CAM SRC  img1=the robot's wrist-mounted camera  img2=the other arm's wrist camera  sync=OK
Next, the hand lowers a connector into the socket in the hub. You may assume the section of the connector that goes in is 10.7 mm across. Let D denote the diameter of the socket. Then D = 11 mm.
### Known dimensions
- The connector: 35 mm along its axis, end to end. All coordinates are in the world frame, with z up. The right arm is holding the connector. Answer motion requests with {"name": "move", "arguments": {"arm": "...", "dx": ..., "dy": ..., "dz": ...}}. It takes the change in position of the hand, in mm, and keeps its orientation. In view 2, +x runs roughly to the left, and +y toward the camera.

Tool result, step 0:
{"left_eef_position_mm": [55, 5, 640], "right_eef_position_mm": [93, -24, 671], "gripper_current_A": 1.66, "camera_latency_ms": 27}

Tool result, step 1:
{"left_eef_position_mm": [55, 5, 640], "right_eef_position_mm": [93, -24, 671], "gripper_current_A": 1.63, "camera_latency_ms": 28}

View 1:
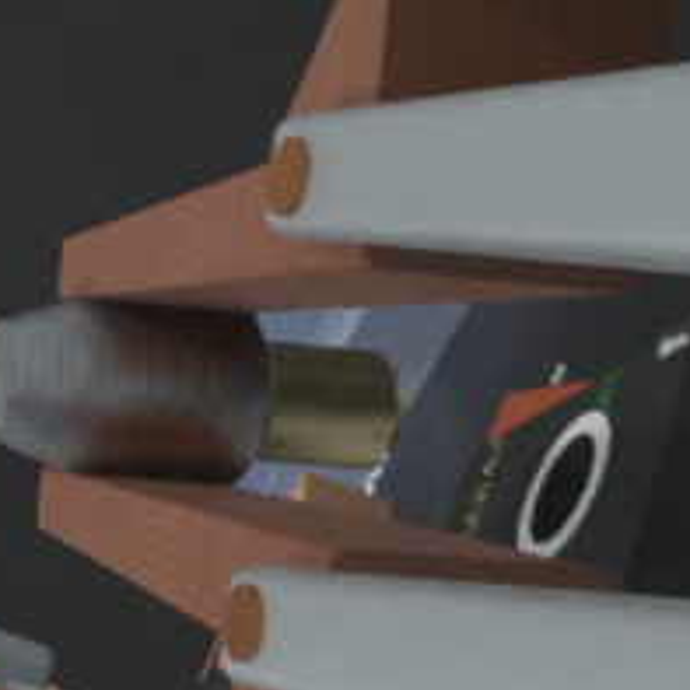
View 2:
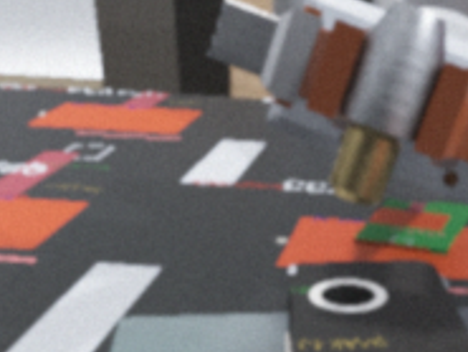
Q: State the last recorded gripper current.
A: 1.63 A

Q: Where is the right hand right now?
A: [93, -24, 671]
